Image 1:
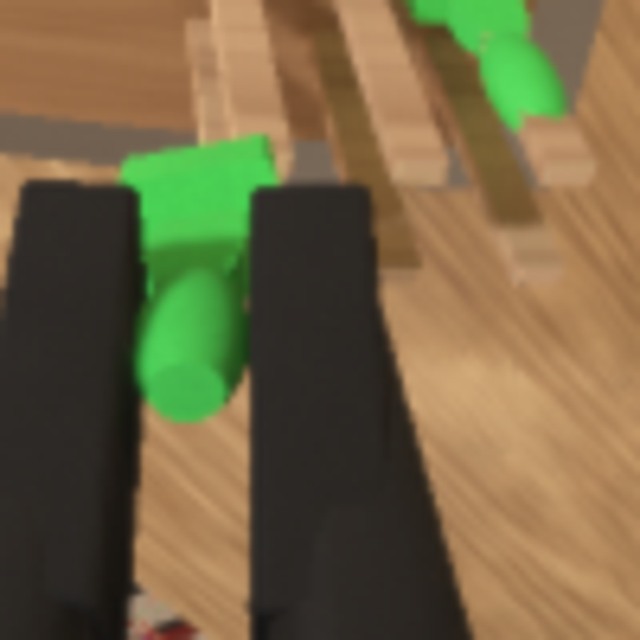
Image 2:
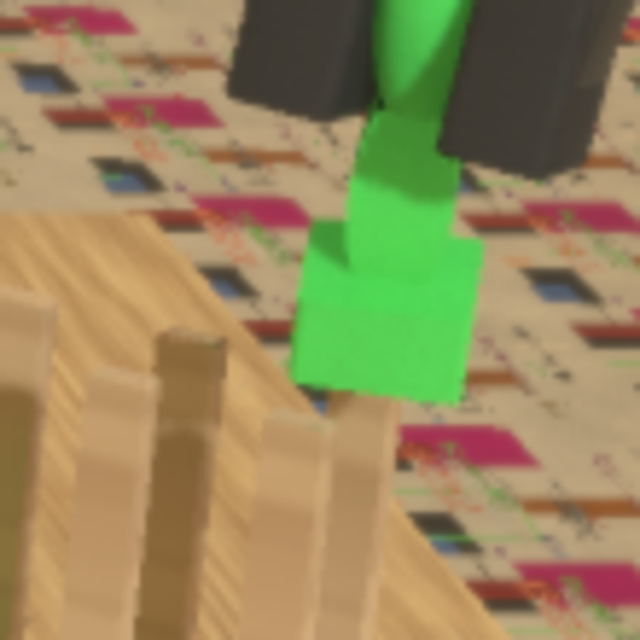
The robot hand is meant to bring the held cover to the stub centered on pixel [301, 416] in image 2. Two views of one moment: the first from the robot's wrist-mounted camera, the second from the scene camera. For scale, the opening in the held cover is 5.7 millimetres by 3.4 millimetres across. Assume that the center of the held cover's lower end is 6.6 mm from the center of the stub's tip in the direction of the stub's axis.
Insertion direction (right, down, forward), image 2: [-0.07, 0.93, 0.37]
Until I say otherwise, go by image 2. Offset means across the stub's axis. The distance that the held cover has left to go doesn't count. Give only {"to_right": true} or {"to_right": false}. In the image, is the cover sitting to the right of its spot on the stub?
{"to_right": true}
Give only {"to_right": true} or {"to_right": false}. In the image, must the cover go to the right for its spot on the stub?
{"to_right": false}
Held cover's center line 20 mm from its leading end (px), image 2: [409, 147]
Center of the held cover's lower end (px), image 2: [379, 354]
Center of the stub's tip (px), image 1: [264, 166]
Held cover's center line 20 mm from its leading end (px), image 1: [199, 275]
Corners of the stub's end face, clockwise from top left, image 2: [263, 414], [278, 404], [339, 419], [324, 428]
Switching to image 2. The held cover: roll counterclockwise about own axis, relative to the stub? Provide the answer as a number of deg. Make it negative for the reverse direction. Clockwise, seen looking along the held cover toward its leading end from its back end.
19.8
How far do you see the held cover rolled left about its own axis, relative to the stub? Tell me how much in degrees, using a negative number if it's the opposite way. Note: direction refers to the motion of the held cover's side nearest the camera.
-19.8
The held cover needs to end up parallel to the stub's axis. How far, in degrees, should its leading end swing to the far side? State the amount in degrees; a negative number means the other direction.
-19.3
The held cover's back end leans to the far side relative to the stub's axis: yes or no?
No
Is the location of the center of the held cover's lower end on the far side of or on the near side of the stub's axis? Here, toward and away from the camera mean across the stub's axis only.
Near side
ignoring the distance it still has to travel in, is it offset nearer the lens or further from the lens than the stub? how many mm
nearer the lens, 2.2 mm
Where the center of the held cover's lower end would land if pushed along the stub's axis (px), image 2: [369, 433]
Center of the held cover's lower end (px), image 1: [208, 201]
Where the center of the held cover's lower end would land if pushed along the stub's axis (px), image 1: [203, 161]
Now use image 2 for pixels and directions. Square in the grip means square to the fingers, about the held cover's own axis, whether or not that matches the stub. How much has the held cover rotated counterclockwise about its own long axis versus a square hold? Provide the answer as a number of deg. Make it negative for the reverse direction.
11.9
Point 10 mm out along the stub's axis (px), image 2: [315, 297]
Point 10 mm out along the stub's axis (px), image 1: [275, 227]
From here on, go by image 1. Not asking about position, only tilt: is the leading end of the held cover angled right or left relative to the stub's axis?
Right
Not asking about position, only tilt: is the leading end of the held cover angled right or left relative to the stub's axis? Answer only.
Right
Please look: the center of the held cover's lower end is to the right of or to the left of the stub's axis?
Left
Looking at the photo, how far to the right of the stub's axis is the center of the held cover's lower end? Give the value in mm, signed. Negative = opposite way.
-5.7
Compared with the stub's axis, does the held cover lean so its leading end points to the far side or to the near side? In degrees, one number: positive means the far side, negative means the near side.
19.0
